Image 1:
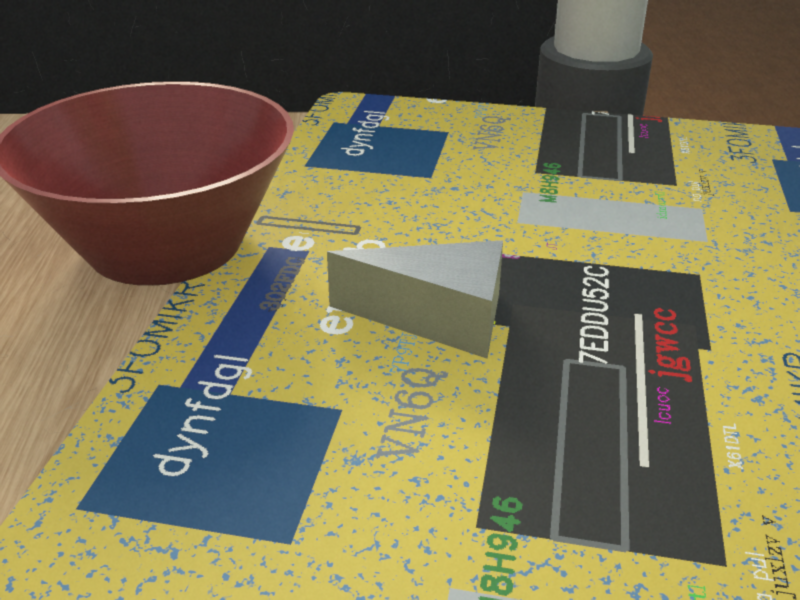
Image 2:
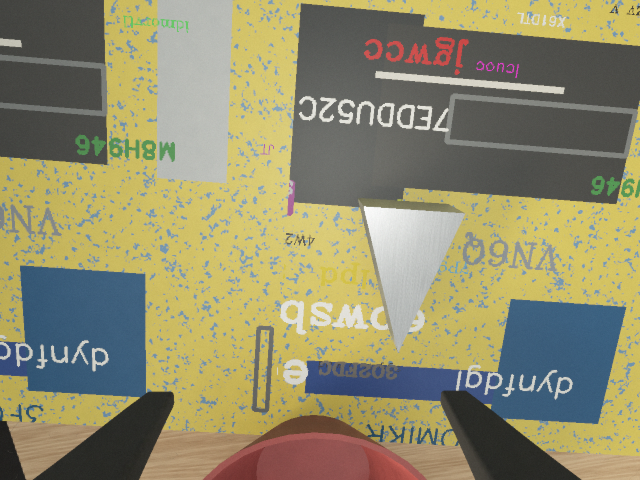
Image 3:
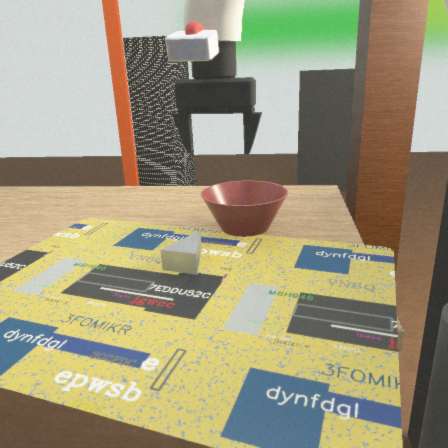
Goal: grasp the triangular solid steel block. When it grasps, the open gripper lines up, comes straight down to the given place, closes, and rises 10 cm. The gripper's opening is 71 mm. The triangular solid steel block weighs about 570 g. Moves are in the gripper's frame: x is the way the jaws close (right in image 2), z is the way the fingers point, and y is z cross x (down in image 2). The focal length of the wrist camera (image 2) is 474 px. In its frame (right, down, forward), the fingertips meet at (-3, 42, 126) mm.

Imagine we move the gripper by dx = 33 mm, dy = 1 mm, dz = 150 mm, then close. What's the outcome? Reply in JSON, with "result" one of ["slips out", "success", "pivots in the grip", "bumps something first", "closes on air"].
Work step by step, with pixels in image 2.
Open fingertips: (304, 254) and (427, 254)
Their height above the table: 16 mm
Way in: a finger hits the triangular solid steel block at (443, 259).
Answer: {"result": "bumps something first"}

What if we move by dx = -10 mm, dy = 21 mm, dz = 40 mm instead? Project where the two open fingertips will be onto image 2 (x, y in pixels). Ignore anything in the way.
(179, 388) and (378, 387)

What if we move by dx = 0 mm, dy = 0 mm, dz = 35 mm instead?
(202, 341) and (413, 340)

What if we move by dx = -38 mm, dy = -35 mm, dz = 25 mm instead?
(61, 246) and (301, 247)

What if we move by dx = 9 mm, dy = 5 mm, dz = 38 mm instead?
(231, 350) and (435, 350)
